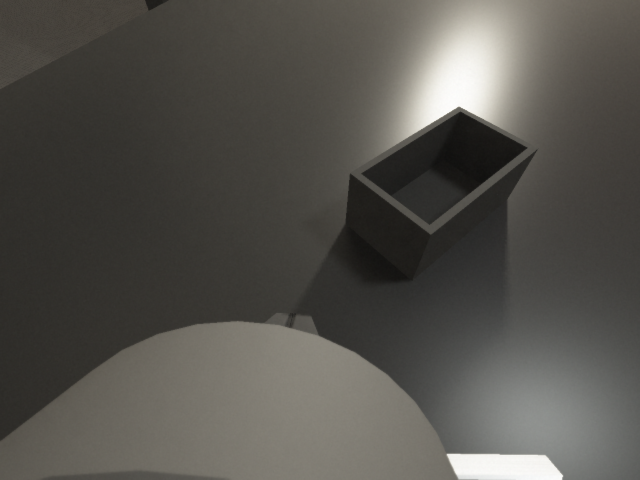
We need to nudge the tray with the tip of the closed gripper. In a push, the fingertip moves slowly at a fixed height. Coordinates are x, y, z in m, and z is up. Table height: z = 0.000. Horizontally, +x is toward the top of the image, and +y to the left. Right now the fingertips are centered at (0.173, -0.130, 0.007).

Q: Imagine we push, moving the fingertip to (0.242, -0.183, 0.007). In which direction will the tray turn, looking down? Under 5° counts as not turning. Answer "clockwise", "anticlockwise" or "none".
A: clockwise
